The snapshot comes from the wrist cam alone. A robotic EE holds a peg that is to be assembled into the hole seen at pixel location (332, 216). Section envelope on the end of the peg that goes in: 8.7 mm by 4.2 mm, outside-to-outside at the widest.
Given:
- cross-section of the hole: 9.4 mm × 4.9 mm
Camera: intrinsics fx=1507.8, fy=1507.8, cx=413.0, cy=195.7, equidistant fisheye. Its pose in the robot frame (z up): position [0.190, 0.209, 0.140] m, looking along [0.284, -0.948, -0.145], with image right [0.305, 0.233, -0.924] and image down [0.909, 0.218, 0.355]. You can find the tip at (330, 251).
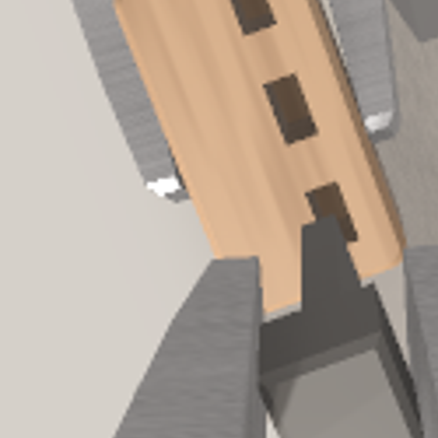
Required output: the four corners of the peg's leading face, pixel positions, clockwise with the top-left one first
(300, 225), (334, 212), (360, 277), (327, 289)

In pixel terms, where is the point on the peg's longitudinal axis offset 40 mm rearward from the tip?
(339, 384)

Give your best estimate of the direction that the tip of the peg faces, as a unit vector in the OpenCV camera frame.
[-0.07, -0.27, 0.96]

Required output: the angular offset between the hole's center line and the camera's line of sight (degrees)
16.8°

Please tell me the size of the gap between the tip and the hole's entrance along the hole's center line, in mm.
36.6 mm

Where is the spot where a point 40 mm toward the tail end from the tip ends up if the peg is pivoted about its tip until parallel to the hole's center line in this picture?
(339, 384)

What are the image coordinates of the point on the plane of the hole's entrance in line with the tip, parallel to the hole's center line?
(325, 171)

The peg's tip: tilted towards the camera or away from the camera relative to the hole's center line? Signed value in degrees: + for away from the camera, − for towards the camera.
0.0

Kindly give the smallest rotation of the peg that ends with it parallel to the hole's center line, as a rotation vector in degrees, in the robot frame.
[0, 0, 0]

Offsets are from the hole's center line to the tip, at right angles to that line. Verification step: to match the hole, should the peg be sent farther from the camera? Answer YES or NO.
YES

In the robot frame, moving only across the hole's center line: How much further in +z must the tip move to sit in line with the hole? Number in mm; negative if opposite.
1.2

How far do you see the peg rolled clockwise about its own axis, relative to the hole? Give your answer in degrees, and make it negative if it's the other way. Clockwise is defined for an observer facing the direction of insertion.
-0.5

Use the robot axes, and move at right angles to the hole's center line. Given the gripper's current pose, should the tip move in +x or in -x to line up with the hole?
+x

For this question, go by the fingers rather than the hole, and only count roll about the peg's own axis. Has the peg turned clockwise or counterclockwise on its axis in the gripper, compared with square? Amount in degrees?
Counterclockwise, 17.4°

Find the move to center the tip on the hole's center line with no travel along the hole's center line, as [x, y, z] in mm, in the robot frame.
[6.6, -0.2, 1.2]

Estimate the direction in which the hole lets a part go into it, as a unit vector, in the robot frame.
[0.00, -0.99, -0.17]
